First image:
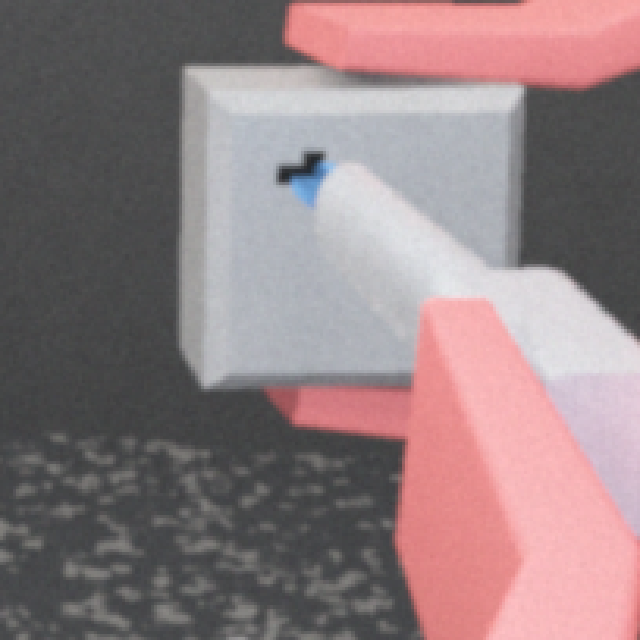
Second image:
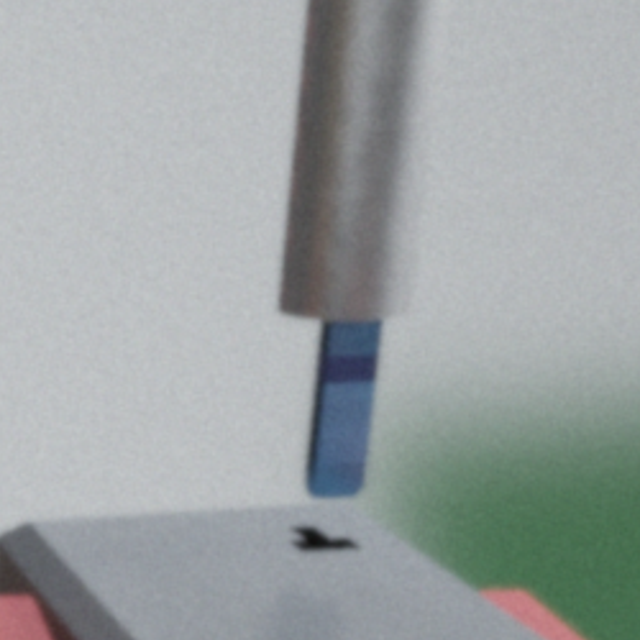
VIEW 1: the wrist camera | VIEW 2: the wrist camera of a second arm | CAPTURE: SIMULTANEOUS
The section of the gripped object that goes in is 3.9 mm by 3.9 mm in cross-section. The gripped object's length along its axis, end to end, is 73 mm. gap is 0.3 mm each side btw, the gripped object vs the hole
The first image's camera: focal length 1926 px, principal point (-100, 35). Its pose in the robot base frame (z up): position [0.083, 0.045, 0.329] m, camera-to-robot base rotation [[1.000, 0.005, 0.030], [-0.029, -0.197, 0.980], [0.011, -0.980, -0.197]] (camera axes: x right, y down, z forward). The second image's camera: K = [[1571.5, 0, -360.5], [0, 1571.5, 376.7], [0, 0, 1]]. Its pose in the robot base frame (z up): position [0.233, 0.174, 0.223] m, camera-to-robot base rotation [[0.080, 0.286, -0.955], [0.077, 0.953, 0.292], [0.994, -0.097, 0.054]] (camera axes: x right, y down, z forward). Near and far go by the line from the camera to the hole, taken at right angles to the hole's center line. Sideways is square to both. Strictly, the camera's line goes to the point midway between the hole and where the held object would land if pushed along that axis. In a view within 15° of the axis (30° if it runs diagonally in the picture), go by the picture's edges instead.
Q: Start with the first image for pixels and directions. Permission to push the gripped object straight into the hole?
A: Yes. It's lined up and straight, so push it straight in.
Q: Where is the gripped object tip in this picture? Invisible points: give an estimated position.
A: (310, 181)
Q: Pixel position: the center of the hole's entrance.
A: (300, 175)
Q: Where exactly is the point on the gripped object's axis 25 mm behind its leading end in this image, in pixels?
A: (383, 248)
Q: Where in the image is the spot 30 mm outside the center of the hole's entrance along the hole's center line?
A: (387, 254)
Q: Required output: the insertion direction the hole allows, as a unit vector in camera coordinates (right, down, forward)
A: [-0.03, -0.14, 0.99]
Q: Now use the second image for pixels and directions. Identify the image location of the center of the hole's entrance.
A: (316, 538)
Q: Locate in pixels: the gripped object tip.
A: (324, 491)
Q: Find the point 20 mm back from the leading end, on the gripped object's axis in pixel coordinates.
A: (352, 228)
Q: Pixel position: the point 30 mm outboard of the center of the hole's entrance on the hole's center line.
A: (359, 140)
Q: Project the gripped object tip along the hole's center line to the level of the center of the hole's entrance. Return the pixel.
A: (318, 538)
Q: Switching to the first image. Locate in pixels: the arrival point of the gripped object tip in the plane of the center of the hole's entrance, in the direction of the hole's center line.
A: (301, 173)
